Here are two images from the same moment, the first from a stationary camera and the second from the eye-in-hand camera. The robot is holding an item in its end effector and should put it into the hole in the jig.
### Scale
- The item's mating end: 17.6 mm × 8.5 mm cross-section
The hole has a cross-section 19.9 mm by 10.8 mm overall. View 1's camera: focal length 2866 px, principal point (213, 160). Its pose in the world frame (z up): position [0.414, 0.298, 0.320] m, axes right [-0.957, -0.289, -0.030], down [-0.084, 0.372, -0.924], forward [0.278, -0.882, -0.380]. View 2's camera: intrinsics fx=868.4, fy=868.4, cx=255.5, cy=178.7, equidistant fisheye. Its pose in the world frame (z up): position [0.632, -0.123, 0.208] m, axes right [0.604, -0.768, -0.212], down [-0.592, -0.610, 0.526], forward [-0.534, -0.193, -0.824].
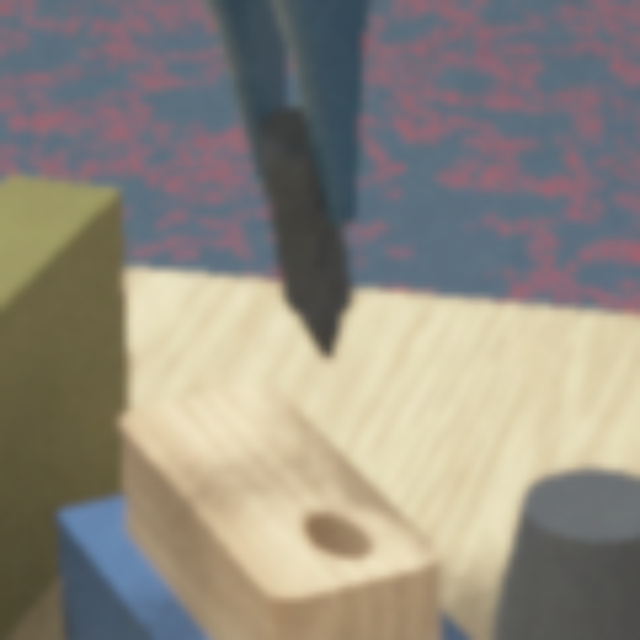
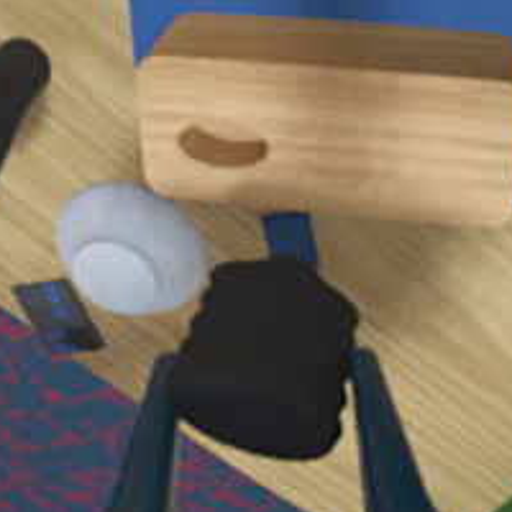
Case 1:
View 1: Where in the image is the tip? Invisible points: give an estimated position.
(326, 351)
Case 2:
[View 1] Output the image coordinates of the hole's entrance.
(337, 532)
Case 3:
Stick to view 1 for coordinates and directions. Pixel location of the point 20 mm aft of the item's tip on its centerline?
(312, 256)
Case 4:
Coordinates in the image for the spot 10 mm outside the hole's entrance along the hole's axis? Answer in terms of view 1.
(337, 484)
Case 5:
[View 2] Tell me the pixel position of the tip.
(295, 262)
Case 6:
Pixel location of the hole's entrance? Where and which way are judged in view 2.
(221, 148)
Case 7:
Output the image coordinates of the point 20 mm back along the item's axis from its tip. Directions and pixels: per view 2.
(278, 323)
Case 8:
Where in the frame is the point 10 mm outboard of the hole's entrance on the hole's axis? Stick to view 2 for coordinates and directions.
(209, 172)
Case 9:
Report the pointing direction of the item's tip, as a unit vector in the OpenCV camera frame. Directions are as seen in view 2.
[0.18, -0.43, 0.88]
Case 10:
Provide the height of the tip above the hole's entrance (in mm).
26.3
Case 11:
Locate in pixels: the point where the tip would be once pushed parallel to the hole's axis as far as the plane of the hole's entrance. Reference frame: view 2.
(317, 187)
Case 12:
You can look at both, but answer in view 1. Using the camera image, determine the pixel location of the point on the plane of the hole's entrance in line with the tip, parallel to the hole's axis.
(328, 475)
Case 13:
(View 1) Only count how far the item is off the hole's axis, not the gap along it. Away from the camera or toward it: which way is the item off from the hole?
away
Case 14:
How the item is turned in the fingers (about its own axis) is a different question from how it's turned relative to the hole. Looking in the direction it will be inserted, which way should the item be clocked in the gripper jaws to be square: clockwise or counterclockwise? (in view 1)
Counterclockwise
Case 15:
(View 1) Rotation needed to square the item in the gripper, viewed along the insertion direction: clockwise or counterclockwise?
Counterclockwise
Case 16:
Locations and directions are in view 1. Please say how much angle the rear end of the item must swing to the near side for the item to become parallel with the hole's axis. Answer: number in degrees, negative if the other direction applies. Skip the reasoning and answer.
-1
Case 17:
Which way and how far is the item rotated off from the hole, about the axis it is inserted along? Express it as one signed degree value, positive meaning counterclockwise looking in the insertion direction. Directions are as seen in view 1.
-17°
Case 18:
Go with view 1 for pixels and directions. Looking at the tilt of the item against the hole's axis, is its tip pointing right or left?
Right
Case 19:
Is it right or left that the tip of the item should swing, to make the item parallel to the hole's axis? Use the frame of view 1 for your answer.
Left
